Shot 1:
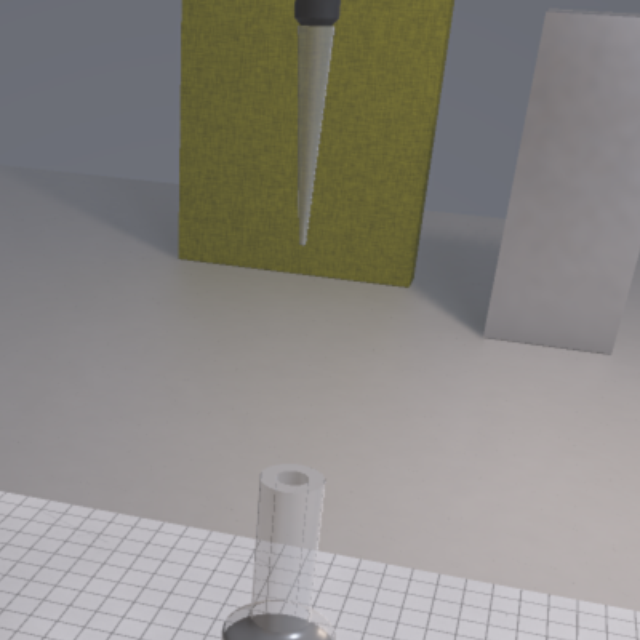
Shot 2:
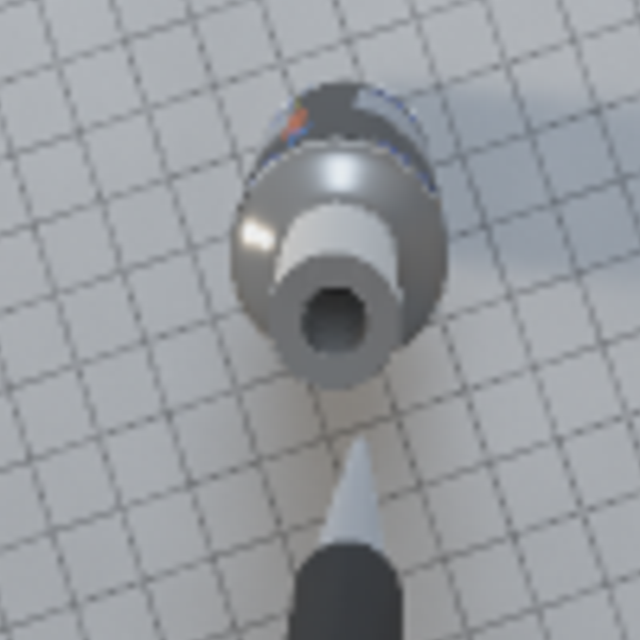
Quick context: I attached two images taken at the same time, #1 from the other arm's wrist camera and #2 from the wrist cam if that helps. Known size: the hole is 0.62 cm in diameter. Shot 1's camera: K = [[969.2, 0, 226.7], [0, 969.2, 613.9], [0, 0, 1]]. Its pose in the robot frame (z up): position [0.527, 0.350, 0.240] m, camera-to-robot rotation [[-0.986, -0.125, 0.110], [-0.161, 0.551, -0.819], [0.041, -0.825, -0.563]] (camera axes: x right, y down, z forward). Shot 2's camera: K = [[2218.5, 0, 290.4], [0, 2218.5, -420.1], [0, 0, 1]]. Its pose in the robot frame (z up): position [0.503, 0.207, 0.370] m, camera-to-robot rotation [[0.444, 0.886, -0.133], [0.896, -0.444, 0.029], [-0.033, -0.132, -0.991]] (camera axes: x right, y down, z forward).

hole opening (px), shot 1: (292, 478)
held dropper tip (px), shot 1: (302, 244)
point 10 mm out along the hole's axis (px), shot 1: (296, 428)
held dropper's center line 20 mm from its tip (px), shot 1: (311, 103)
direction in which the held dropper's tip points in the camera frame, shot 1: [-0.03, 0.85, 0.53]
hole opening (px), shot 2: (334, 321)
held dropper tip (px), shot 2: (360, 444)
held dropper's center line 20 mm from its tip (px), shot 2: (352, 535)
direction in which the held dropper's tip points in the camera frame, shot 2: [0.05, 0.10, 0.99]
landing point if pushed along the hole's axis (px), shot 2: (361, 327)
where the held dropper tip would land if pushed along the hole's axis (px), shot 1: (282, 481)

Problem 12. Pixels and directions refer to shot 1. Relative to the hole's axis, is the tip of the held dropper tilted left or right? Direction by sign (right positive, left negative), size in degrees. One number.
1

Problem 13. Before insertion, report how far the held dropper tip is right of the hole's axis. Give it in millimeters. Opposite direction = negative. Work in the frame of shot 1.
-1.8

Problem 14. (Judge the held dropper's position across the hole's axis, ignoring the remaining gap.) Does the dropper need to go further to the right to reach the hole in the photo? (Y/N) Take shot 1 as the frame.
Y

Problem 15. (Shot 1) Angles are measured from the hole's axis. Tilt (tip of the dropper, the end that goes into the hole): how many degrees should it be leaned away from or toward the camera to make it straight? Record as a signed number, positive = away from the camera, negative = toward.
2°

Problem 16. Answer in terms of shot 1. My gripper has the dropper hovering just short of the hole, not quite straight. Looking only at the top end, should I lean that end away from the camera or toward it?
Toward the camera.

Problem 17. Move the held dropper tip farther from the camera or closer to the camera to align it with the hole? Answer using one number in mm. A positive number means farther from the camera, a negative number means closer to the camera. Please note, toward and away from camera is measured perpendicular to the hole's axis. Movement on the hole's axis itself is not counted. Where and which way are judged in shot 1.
1.9

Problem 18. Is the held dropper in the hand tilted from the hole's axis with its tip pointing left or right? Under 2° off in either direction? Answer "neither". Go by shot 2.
neither
